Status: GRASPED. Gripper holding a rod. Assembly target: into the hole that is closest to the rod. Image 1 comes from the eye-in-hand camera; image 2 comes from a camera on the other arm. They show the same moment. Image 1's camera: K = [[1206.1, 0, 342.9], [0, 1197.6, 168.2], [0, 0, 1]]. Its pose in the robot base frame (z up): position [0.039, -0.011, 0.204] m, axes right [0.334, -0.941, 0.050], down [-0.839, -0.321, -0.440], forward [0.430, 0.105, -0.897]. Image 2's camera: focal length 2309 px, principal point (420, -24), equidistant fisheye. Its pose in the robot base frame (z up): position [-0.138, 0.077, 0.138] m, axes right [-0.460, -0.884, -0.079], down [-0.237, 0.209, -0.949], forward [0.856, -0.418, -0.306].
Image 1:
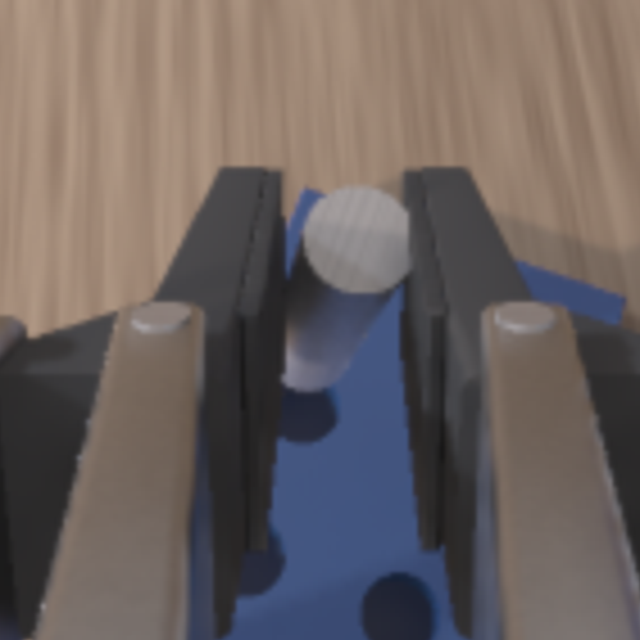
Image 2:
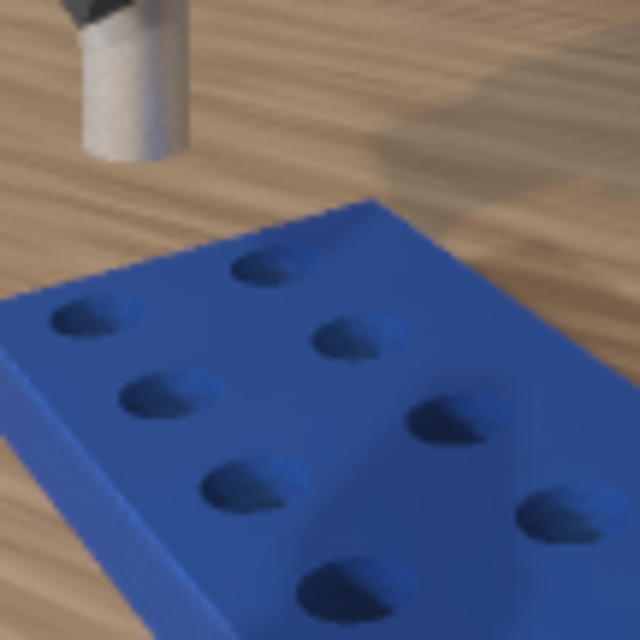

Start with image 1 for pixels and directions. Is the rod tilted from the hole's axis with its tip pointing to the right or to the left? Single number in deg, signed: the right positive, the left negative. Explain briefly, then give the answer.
Tip at (307, 348)
30 mm back along its center line: (339, 282)
If it were straight, that would be at (314, 268)
The difference has a component of 25.7 px to the right
At about 8.8 px/mm, that's 25.7 / 8.8 = 2.9 mm
Its top leans asin(2.9 / 30) = 6° that way, so its tip points to the left
Answer: -6
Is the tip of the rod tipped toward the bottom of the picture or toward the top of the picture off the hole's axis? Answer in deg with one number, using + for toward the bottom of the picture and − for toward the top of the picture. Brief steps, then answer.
Tip at (307, 348)
30 mm back along its center line: (339, 282)
If it were straight, that would be at (314, 268)
The difference has a component of 13.3 px toward the bottom of the picture
At about 8.19 px/mm, that's 13.3 / 8.19 = 1.6 mm
Its top leans asin(1.6 / 30) = 3° that way, so its tip points toward the top of the picture
Answer: -3
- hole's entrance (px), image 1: (303, 406)
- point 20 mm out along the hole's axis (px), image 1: (306, 370)
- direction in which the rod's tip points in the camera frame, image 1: [-0.15, 0.39, 0.91]
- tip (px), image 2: (136, 143)
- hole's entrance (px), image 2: (169, 393)
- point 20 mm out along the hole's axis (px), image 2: (148, 234)
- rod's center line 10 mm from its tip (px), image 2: (135, 56)
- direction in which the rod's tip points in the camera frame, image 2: [-0.03, 0.96, 0.27]
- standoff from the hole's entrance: 30.8 mm
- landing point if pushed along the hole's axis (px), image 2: (170, 393)
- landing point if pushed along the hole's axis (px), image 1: (303, 407)
